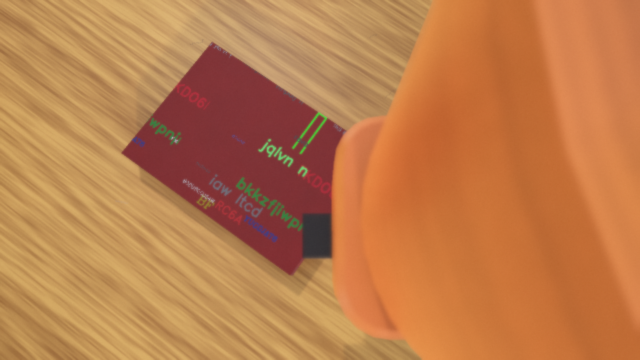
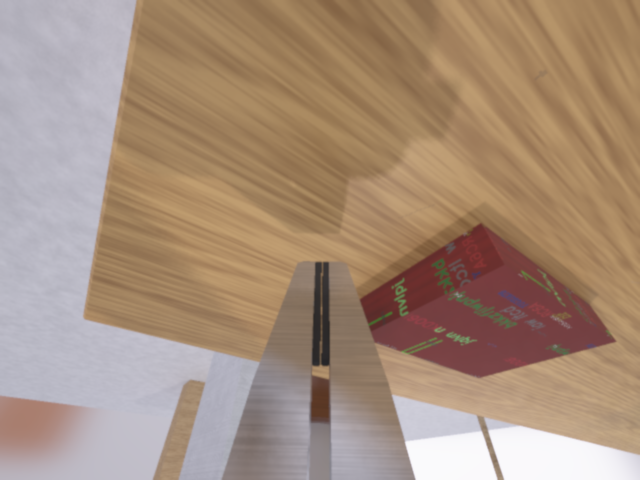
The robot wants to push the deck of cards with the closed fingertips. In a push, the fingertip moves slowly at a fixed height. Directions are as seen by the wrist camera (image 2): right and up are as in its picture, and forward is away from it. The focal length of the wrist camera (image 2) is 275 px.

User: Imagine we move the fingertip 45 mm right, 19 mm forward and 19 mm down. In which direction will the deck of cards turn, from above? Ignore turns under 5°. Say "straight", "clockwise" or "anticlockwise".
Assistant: straight

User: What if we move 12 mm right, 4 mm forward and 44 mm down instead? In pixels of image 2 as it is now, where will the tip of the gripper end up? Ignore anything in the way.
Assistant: (351, 378)
